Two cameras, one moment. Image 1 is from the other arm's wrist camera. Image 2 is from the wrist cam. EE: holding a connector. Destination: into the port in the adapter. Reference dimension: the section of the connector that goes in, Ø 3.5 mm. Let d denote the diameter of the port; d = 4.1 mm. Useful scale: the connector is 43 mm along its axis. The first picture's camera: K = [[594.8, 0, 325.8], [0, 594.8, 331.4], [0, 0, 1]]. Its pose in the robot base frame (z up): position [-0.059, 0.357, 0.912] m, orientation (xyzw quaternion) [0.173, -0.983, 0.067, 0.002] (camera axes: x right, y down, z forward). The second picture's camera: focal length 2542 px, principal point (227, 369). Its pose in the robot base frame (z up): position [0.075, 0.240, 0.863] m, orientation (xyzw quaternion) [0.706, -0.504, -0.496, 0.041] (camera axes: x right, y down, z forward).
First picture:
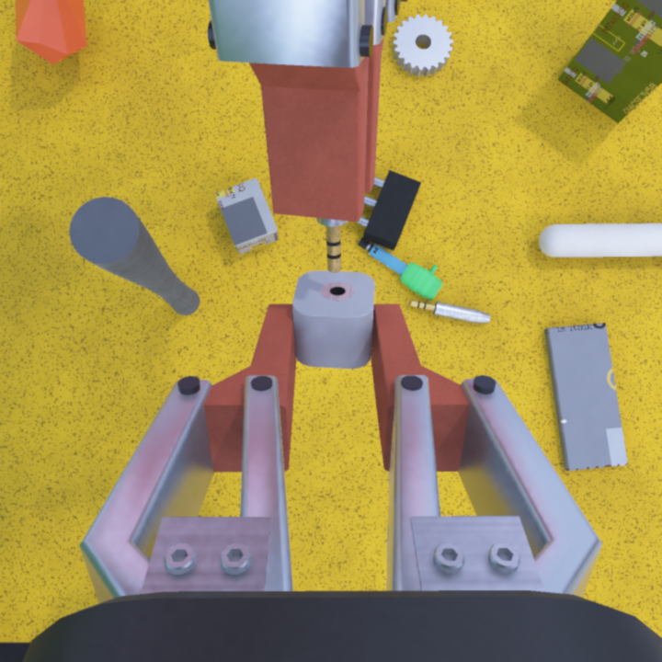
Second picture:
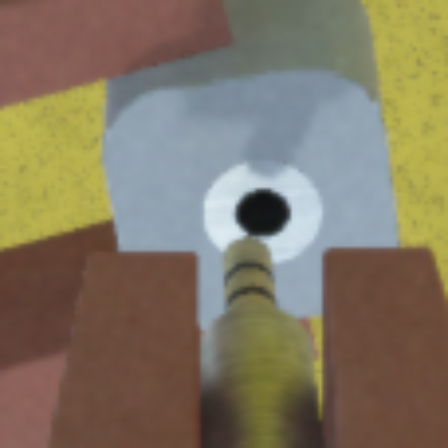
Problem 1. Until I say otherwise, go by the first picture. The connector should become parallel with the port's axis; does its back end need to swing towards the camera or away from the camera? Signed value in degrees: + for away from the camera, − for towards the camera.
-2
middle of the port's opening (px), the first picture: (337, 291)
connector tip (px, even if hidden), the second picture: (246, 255)
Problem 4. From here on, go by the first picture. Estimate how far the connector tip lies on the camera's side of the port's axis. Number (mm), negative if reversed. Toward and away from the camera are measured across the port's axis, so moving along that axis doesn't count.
+1
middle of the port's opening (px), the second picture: (262, 213)
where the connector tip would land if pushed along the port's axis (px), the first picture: (334, 293)
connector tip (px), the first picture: (334, 270)
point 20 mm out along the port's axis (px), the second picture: (269, 359)
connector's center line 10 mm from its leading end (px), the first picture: (333, 234)
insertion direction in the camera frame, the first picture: [0.01, 0.78, 0.62]
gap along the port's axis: 7 mm
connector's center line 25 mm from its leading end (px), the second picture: (262, 444)
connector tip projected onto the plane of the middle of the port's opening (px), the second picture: (245, 207)
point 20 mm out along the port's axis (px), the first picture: (337, 221)
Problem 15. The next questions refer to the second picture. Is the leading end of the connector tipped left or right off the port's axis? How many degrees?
left, 1°
